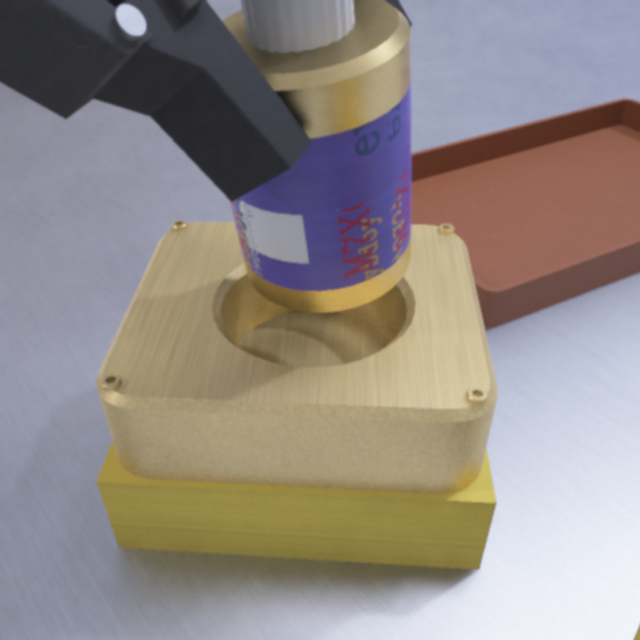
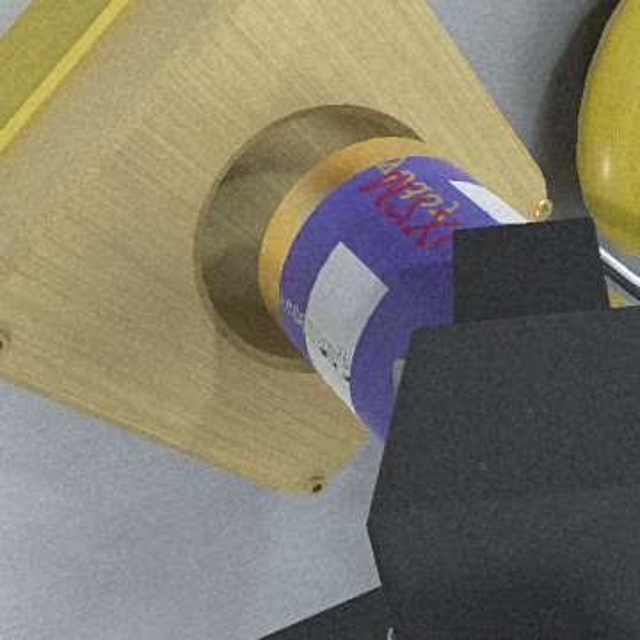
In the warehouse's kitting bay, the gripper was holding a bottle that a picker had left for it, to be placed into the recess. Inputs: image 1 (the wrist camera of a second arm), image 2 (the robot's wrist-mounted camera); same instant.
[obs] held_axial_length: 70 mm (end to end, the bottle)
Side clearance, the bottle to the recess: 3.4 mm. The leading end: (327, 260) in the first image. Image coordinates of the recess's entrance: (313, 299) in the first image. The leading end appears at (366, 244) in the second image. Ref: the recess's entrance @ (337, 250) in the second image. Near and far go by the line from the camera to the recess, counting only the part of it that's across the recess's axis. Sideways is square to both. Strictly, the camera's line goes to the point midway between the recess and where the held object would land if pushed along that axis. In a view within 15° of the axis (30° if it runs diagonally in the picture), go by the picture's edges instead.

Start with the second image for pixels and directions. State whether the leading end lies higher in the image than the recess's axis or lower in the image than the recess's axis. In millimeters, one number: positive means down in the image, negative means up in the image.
-3.9
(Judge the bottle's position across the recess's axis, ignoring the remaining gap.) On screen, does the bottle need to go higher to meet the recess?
No
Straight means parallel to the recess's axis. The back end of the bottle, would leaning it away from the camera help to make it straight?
No
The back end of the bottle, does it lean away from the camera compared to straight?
Yes
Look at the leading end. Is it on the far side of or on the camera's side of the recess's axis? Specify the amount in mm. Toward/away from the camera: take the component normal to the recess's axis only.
3.1 mm to the camera's side
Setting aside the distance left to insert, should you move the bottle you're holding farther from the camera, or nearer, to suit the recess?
Farther
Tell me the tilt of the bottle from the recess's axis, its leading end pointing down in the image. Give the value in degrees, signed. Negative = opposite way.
-5
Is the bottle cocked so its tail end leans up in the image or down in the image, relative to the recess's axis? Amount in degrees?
5 degrees down
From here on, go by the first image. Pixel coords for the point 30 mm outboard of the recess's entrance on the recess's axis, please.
(311, 193)
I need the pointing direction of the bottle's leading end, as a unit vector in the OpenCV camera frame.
[0.13, 0.70, 0.70]
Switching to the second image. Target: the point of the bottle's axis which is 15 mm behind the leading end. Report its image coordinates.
(414, 290)
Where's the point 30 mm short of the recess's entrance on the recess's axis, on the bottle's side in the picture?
(428, 320)
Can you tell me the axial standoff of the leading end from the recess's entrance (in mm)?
9.8
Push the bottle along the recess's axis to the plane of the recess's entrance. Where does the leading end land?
(338, 224)
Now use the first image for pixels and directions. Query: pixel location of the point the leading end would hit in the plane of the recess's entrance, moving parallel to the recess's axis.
(327, 292)
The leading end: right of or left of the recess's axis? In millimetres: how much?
3.9 mm right
